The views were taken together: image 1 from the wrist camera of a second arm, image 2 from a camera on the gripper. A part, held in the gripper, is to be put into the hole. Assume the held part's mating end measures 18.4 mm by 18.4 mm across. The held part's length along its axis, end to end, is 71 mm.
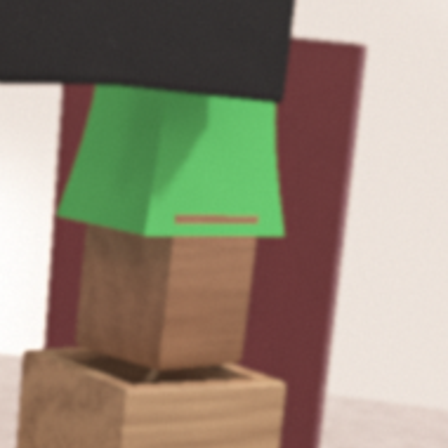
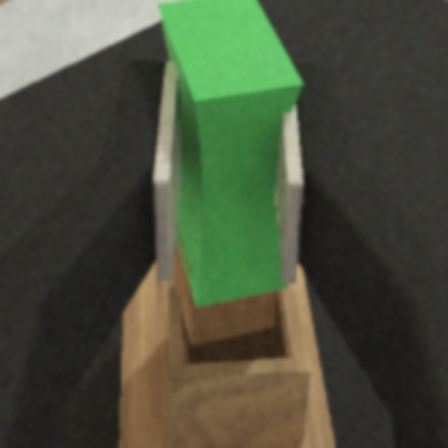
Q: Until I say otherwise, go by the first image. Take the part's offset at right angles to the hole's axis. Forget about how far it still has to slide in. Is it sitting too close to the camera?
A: No

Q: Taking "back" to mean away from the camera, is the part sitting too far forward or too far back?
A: too far back

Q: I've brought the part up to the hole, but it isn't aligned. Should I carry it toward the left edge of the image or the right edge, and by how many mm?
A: The left edge, 0.6 mm

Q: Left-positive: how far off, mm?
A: -0.6 mm

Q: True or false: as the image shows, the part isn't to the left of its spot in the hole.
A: True
